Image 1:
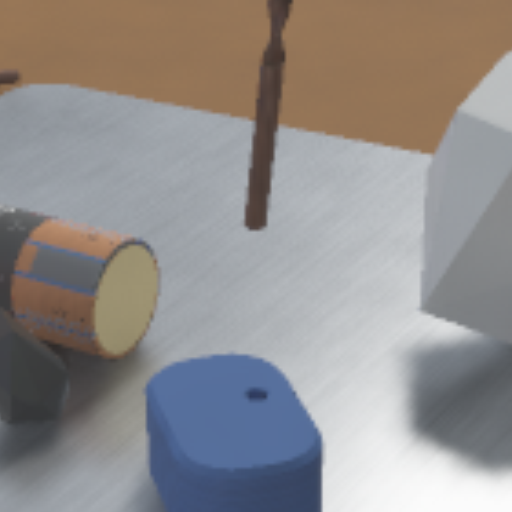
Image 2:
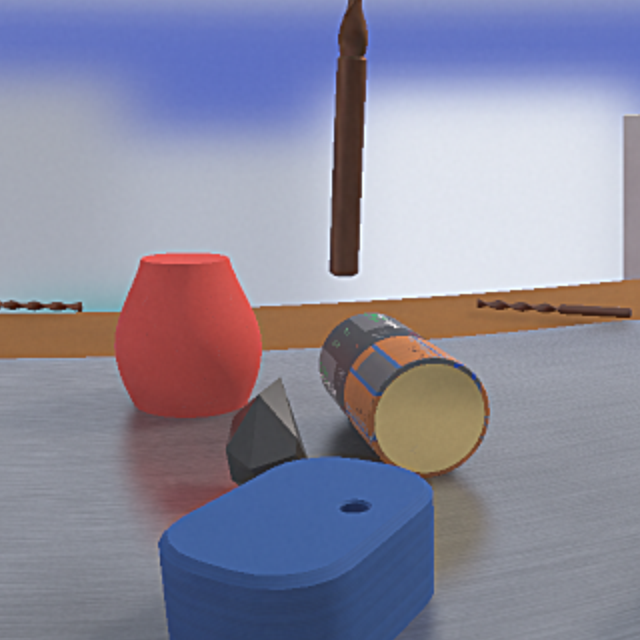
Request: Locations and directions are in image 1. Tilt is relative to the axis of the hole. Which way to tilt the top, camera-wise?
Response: Away from the camera.
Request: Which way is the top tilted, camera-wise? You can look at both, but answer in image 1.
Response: Toward the camera.
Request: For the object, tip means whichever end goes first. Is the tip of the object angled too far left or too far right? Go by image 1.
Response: Too far left
